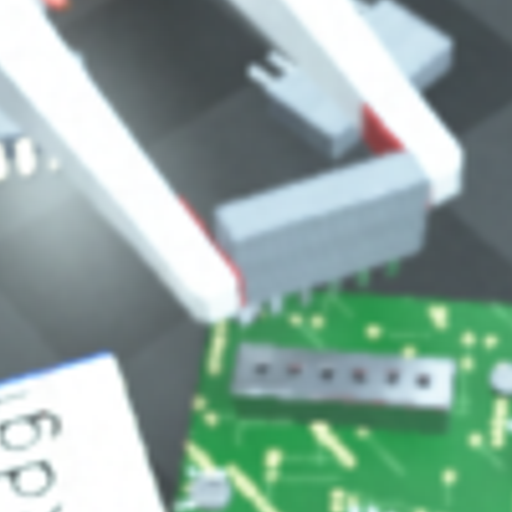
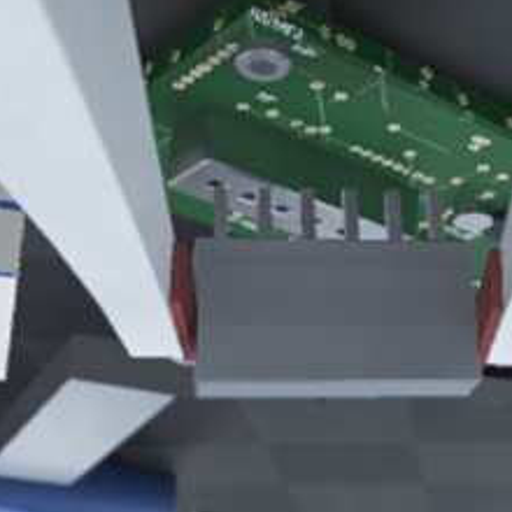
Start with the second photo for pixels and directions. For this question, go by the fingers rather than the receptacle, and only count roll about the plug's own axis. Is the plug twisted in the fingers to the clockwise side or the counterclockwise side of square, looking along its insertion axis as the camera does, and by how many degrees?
the clockwise side, 8.6 degrees

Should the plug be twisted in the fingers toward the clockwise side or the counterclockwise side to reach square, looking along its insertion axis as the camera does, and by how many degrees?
the counterclockwise side, 8.6 degrees

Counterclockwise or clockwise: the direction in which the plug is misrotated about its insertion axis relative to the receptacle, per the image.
counterclockwise

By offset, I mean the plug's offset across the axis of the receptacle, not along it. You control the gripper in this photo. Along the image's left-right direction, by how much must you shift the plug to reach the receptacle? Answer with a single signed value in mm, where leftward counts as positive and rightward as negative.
+3.6 mm

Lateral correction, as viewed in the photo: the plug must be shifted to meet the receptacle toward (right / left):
Left

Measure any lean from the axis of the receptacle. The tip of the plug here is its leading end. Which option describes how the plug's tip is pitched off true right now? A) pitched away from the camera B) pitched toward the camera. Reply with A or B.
B

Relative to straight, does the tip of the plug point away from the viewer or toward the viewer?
toward

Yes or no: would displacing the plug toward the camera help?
No

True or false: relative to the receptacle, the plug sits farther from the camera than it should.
False

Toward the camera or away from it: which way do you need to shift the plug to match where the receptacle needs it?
Away

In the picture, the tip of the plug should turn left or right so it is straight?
right
